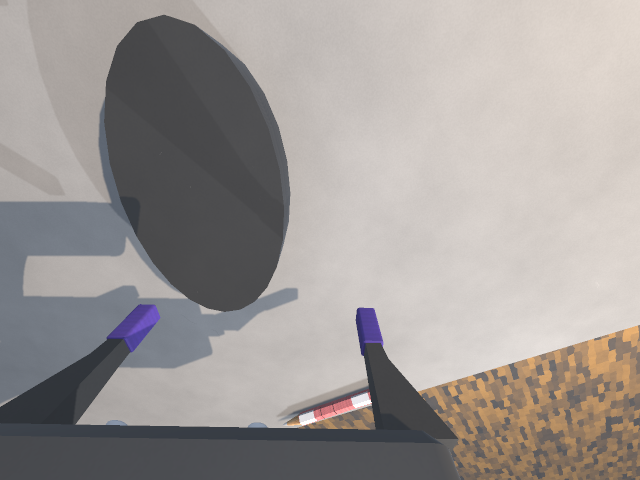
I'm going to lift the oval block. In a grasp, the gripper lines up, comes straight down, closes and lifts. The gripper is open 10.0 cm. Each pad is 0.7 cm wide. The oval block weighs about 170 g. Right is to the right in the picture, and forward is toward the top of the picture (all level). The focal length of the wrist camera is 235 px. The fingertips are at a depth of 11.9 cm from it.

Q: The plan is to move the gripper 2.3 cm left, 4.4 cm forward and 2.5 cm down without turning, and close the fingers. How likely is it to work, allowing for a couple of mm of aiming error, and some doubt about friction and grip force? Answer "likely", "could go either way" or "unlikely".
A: likely

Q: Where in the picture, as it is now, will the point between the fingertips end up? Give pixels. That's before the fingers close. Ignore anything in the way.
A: (214, 213)

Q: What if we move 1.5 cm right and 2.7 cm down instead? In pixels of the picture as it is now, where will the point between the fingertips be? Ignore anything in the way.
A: (292, 279)

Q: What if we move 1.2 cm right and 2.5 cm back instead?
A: (283, 346)
